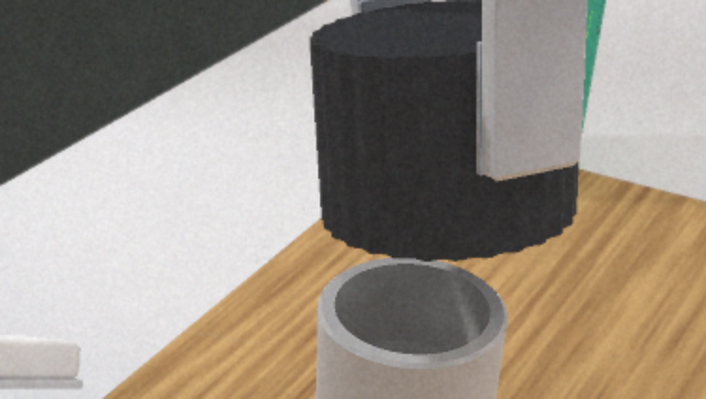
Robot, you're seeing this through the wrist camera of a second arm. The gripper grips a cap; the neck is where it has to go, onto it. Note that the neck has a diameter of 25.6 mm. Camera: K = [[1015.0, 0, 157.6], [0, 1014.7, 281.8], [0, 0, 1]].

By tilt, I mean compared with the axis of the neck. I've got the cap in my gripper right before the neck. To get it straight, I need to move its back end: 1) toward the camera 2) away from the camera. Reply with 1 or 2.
1

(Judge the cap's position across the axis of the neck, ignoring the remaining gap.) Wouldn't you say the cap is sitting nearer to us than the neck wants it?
No

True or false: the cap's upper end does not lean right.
true

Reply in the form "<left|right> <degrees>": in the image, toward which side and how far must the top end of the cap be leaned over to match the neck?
right 6

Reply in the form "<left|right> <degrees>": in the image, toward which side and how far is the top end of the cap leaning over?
left 6

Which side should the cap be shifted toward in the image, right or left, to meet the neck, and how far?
Left, 3 mm
